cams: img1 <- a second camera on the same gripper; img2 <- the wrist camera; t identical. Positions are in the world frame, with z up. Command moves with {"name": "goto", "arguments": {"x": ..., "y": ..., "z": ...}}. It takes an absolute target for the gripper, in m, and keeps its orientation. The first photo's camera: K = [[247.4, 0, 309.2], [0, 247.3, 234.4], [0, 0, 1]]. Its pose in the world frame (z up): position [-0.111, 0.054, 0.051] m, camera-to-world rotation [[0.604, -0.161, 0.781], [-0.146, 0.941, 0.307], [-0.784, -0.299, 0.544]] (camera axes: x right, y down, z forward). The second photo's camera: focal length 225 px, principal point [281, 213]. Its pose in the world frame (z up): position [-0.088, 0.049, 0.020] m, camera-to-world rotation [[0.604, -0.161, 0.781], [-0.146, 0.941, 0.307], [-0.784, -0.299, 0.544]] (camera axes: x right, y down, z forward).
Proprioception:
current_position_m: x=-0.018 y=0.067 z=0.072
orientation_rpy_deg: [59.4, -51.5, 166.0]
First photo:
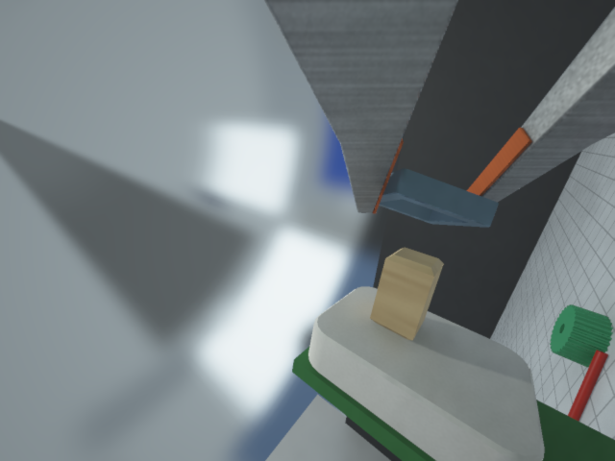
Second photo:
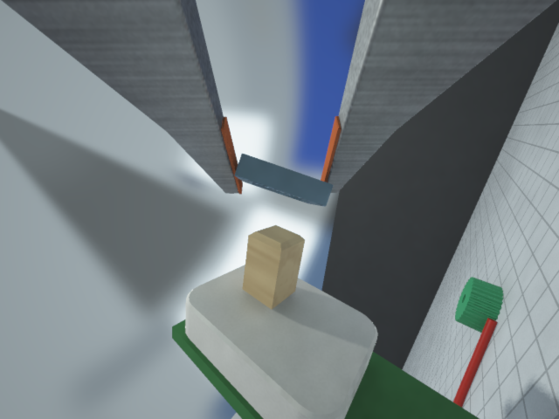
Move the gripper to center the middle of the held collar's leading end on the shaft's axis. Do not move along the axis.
{"name": "goto", "arguments": {"x": -0.020, "y": 0.067, "z": 0.068}}
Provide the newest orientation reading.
[59.4, -51.5, 166.0]
